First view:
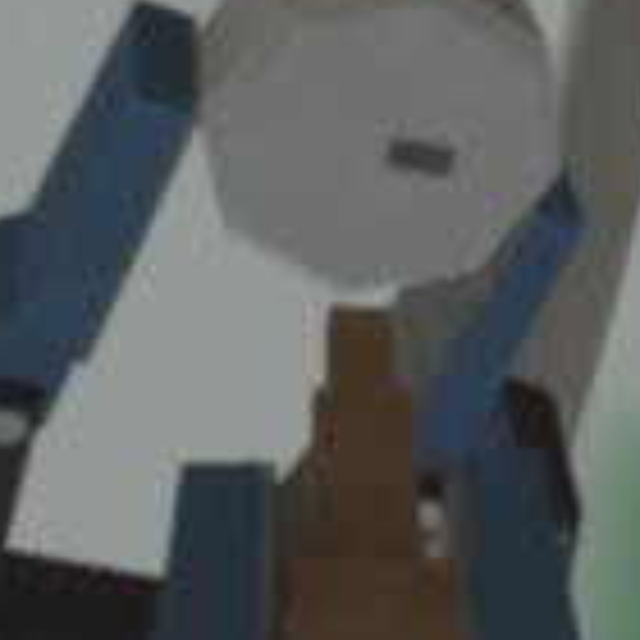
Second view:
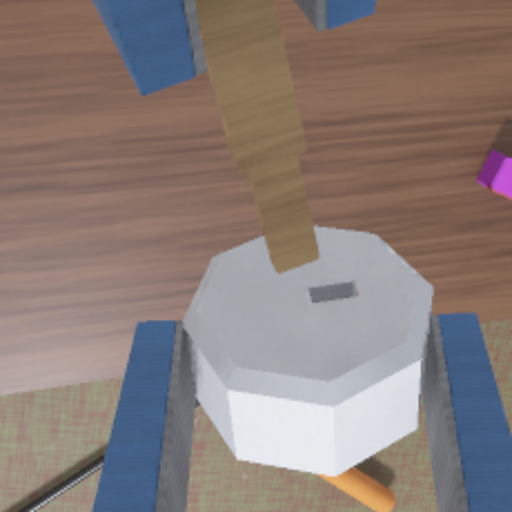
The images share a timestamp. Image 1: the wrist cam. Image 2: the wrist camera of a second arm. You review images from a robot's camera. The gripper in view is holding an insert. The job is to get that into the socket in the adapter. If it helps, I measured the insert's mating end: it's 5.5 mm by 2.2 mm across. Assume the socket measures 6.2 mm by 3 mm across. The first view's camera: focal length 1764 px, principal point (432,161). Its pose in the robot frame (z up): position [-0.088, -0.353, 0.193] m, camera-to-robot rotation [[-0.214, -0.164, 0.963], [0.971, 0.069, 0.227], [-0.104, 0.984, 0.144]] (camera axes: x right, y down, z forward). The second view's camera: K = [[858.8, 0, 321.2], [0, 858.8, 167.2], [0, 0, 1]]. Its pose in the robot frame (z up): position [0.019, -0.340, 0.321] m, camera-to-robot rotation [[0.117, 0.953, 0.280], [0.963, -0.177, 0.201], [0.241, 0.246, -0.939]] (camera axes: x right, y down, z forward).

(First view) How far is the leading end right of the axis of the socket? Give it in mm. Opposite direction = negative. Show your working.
Leading end at (358,315), socket at (421,158)
Gap along the axis ≈ 14.1 mm
Pushed straight in, it lands at (338,228)
Its miss has a component of 98.0 px left
Scale that way ≈ 10.87 px/mm
Offset = 98.0 / 10.87 = 9.0 mm
=> -9.0

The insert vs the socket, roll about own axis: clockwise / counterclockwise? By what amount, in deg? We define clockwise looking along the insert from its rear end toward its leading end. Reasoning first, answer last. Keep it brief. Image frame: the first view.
Across its leading end, its midline runs from (329,314) to (386,316)
Matched to the socket, that would run from (330,309) to (385,321)
So it's rolled about 10° counterclockwise
=> 10 deg counterclockwise

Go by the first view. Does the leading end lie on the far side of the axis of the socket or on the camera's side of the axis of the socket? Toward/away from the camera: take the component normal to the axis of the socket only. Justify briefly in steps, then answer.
The first view: leading end at (358,315), socket at (421,158)
The second view: leading end at (296,262), socket at (332,291)
Let g be the gap along the axis, d the offset away from the first view's camera, and s the offset to the right in the first view
s ≈ -9.0 mm
In the first view it looks 11.2 mm out along the axis: 0.52 g + 0.85 d + 0.05 s = 11.2
In the second view it looks 3.5 mm out along the axis: 0.71 g - 0.56 d + 0.42 s = 3.5
Solving: g = 14.2 mm, d = 5.0 mm
=> Far side

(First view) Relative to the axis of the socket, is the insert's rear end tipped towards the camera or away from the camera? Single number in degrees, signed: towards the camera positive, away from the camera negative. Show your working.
If it were straight, the insert would be seen about 36° from end-on
It's seen about 28° from end-on
Its rear end leans 36 - 28 = 8° towards the camera, so its leading end points away from the camera
=> 8

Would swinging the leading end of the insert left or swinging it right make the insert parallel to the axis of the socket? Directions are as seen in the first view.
Left

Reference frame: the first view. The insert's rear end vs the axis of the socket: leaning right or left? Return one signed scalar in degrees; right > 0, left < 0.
-5
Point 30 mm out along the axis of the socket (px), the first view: (482,351)
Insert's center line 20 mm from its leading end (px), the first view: (361,441)
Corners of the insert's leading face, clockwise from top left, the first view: (330,304), (387,306), (385,326), (329,324)
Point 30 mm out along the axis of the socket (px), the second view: (327,103)
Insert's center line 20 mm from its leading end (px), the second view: (259,115)
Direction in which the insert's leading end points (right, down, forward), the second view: [0.18, 0.83, 0.53]
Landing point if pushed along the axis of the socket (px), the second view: (300,344)

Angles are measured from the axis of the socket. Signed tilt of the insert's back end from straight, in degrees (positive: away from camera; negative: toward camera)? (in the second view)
+4°

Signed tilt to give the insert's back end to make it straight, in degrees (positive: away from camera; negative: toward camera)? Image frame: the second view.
-4°

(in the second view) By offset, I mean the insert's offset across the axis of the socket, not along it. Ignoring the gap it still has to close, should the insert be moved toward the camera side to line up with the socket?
No
